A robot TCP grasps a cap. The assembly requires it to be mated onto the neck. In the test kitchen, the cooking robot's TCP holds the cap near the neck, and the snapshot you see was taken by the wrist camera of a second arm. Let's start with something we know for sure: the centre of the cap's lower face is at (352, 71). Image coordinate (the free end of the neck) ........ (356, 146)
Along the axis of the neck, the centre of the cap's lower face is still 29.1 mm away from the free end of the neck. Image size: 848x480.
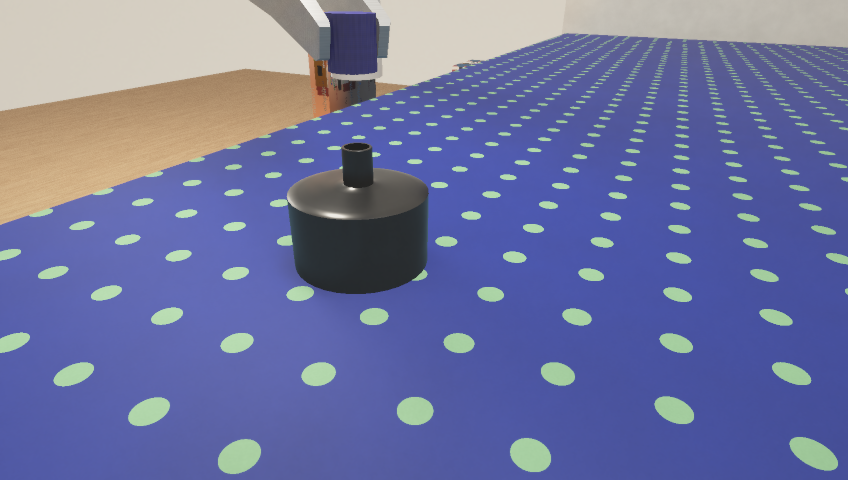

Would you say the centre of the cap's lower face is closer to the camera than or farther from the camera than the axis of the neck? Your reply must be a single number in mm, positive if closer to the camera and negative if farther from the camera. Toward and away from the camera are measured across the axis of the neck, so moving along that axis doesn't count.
0.1
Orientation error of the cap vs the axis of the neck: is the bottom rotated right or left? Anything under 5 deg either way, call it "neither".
neither
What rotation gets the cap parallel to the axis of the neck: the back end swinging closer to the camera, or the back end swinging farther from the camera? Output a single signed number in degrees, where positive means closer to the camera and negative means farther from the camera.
0
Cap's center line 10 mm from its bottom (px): (351, 42)
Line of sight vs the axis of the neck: 74 deg
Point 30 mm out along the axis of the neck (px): (352, 68)
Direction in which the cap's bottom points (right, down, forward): [-0.02, 0.89, 0.46]
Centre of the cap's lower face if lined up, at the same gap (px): (353, 70)
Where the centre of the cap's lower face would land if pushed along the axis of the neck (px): (356, 146)
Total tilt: 0 deg
